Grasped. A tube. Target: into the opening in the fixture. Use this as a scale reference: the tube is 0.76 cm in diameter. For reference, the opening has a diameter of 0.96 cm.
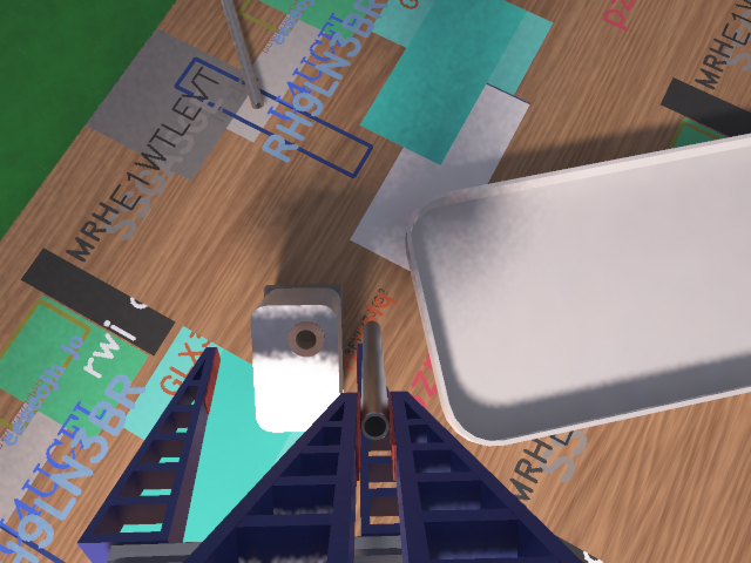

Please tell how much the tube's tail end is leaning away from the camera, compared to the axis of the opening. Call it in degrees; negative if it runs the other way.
-2
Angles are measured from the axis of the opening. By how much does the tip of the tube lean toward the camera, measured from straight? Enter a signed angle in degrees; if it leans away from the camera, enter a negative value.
-2°
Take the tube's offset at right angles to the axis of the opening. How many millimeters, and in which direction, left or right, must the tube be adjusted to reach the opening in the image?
28.0 mm, left
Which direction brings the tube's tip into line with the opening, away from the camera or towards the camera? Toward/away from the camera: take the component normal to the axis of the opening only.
away
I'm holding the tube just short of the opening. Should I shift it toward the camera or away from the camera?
I should shift it away from the camera.
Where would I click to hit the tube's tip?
[372, 329]
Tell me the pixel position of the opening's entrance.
[306, 339]
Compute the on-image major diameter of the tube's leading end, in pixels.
18
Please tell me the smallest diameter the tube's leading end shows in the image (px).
17
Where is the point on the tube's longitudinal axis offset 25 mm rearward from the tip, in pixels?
[372, 346]
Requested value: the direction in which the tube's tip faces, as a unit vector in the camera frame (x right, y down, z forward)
[-0.01, -0.17, 0.99]
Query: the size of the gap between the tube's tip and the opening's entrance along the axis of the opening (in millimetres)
25.3
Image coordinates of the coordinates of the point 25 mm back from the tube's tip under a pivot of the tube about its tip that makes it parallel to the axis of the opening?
[372, 348]
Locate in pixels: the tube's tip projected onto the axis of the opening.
[299, 357]
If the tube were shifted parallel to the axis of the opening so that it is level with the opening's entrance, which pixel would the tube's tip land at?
[371, 313]
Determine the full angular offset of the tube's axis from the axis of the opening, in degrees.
2
